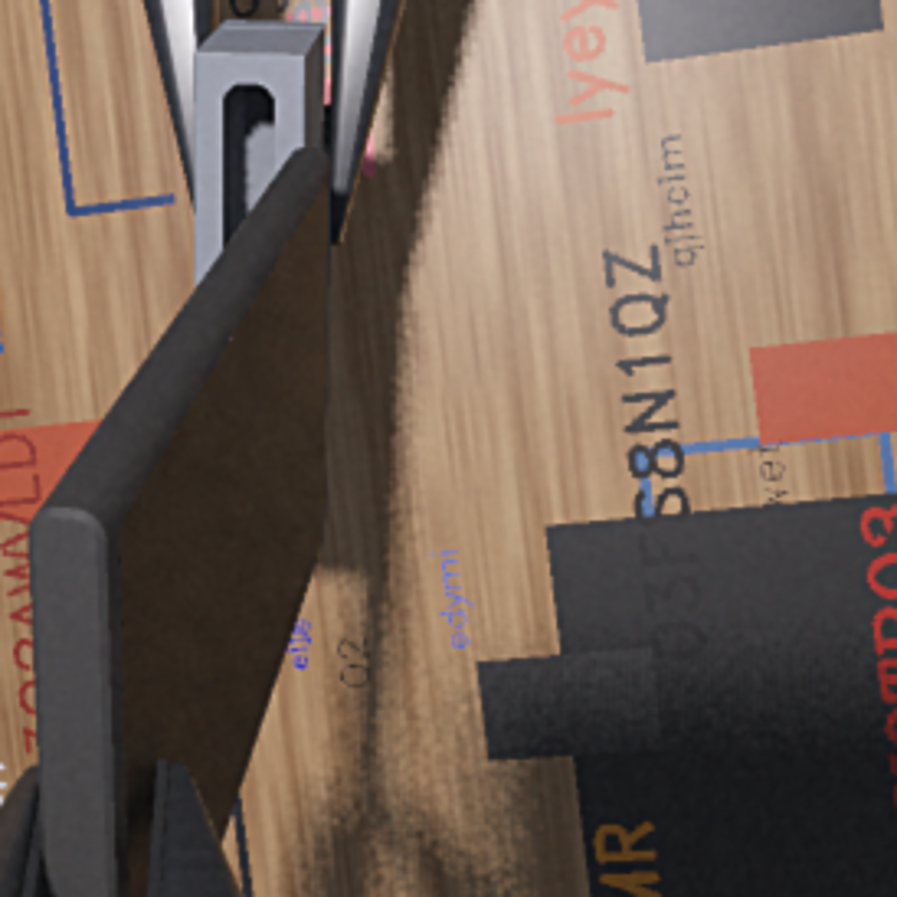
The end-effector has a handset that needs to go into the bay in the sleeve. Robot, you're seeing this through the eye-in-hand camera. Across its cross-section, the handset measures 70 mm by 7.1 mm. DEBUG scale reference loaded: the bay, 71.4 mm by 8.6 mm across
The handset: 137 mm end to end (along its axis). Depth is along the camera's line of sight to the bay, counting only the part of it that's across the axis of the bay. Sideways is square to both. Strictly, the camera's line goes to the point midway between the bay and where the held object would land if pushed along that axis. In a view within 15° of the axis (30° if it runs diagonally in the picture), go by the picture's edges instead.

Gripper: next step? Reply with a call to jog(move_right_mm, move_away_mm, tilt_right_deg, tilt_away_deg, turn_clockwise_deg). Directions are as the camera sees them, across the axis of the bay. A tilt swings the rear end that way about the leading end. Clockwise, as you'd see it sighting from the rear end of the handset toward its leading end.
jog(-12.6, -5.0, 2, -2, 0)
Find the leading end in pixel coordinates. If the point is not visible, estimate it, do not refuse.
(308, 352)
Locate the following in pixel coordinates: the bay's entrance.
(248, 296)
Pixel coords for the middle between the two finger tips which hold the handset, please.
(108, 781)
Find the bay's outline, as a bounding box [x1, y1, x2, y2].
[222, 86, 275, 492]
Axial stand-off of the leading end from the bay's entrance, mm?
0.7 mm
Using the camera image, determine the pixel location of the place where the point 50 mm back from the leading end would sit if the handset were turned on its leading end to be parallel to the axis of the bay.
(269, 471)
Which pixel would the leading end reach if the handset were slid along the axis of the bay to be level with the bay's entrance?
(308, 351)
